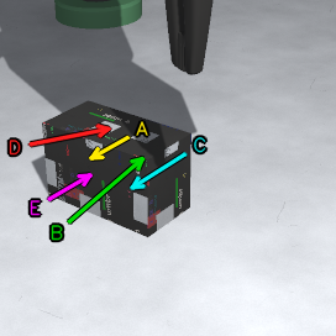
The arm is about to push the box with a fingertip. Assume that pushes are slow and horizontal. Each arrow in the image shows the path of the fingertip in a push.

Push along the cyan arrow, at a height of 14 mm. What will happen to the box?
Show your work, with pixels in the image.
The push goes from (184, 154) to (132, 187).
In the image, it goes mostly left.
The center of mass is at (116, 165). Projected to the push's height, it's at (117, 181).
The push's line passes below the center of mass.
Pushing left, below the center of mass, turns it clockwise.
Answer: It slides, and turns clockwise by about 30° (seen from above).
